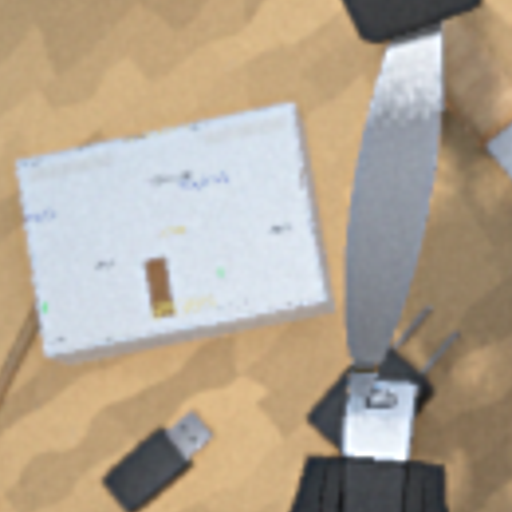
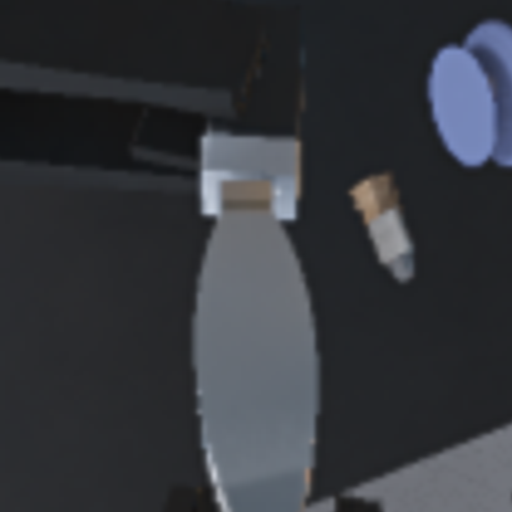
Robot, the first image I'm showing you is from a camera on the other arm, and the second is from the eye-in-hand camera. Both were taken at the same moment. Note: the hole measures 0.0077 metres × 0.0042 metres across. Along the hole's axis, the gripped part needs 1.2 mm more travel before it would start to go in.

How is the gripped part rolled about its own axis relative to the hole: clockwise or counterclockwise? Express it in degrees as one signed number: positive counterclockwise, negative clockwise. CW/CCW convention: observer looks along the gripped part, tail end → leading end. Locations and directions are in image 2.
0

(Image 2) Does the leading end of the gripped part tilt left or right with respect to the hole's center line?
left

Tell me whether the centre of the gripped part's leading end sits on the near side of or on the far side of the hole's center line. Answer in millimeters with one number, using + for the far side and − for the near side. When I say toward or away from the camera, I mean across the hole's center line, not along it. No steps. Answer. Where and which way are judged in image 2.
-3

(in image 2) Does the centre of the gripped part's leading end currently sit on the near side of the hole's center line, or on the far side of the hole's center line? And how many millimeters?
3 mm to the near side

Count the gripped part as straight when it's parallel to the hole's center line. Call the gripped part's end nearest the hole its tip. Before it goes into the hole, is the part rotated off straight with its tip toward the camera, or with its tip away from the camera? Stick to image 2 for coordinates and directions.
It's rotated with its tip toward the camera.

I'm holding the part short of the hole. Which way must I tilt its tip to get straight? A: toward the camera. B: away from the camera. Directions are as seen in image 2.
B
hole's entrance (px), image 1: (381, 398)
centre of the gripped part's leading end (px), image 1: (361, 389)
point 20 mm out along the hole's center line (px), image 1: (390, 261)
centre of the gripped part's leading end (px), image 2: (245, 188)
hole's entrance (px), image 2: (249, 196)
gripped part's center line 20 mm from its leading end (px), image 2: (253, 320)
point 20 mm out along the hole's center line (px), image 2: (240, 317)
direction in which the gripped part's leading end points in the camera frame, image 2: [-0.09, -0.94, 0.33]
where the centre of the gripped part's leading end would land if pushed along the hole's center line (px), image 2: (246, 181)
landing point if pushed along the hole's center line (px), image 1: (361, 397)
